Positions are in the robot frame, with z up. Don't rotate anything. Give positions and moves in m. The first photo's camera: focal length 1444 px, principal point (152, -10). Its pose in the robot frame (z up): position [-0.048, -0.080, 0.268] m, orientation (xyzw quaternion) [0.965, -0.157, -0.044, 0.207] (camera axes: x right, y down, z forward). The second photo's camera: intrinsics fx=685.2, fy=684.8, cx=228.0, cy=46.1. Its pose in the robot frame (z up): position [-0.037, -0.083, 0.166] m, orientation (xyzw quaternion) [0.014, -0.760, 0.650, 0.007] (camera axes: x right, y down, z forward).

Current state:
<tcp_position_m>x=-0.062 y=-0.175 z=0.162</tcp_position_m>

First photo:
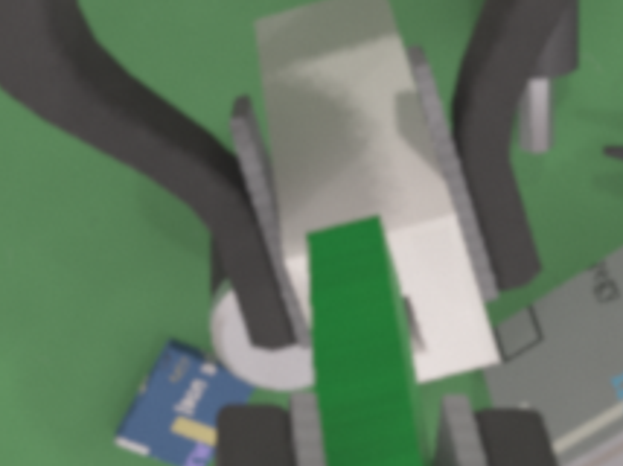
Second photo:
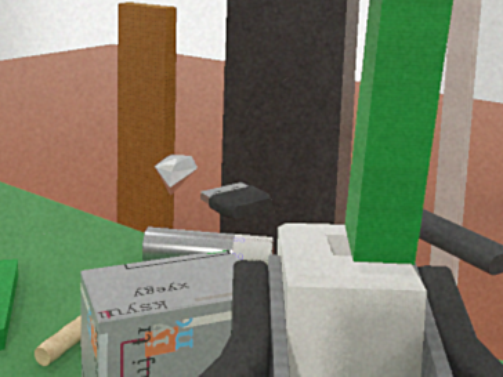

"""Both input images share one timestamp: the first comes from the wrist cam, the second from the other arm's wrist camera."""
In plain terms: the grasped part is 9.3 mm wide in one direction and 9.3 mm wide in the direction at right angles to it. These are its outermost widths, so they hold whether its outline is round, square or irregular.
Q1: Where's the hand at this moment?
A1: x=-0.062 y=-0.175 z=0.162
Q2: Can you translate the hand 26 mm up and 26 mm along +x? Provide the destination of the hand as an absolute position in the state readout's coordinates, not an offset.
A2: x=-0.036 y=-0.175 z=0.188
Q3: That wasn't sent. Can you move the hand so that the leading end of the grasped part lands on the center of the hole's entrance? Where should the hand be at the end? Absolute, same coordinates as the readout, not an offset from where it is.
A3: x=-0.062 y=-0.194 z=0.153
